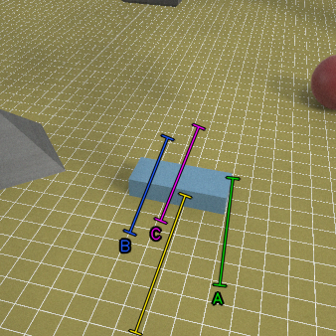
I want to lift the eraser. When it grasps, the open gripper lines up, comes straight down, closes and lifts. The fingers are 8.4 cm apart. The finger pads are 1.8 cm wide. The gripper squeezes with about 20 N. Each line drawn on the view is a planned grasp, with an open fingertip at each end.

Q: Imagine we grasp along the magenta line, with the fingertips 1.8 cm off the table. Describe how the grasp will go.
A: The fingers miss it, and close on air.
